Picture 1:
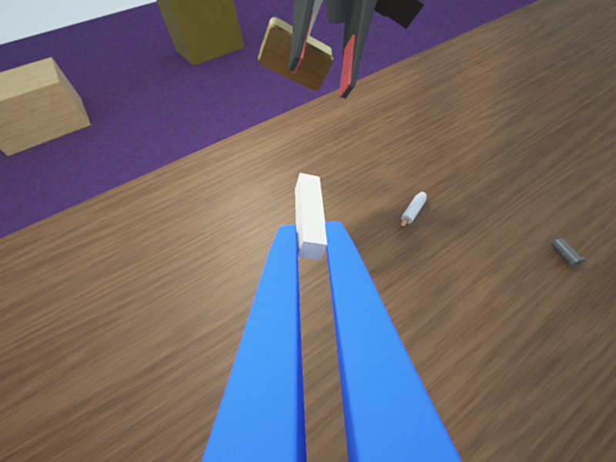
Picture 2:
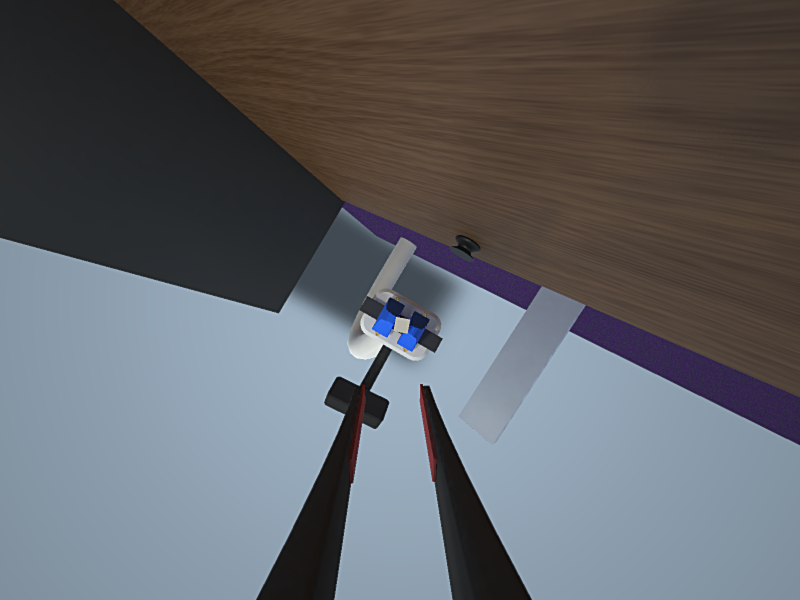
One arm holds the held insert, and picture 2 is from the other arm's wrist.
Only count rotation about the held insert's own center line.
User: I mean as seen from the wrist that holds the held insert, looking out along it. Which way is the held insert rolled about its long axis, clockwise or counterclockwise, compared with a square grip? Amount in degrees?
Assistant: Clockwise, 19°
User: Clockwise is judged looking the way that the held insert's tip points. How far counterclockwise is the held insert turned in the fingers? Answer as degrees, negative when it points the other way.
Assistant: -19
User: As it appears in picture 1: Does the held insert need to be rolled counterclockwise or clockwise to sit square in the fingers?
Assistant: Counterclockwise
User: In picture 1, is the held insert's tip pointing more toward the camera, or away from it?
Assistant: Away
